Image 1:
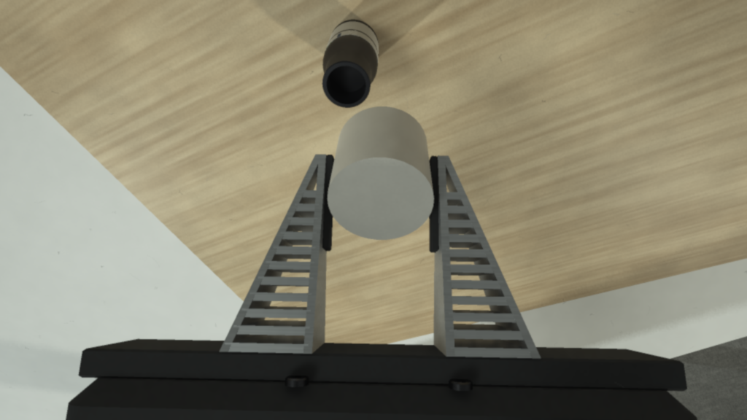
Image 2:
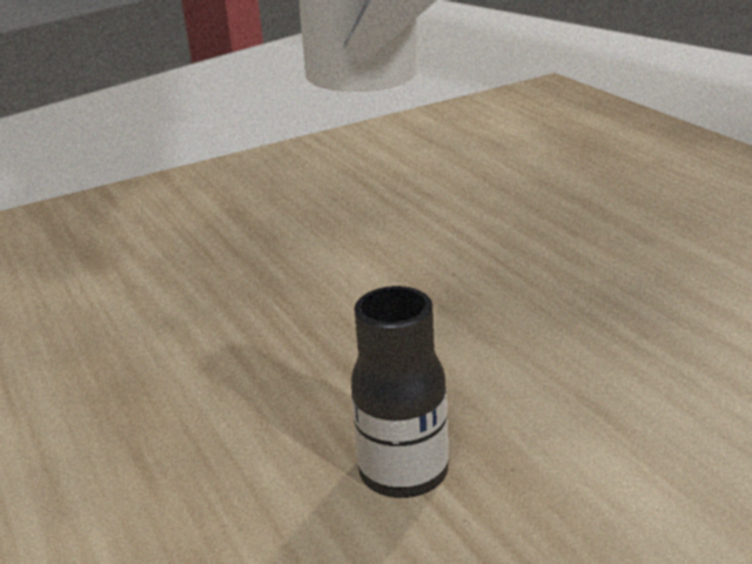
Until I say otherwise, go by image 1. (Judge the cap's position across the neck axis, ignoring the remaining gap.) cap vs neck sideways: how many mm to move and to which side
13.9 mm, left
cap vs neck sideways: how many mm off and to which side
13.9 mm, right
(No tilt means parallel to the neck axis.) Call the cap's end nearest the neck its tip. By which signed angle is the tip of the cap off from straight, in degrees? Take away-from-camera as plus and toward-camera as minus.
-2°
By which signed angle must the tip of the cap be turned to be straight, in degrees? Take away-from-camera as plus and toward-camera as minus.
+2°
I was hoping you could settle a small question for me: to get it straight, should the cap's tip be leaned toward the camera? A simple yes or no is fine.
No
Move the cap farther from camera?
Yes
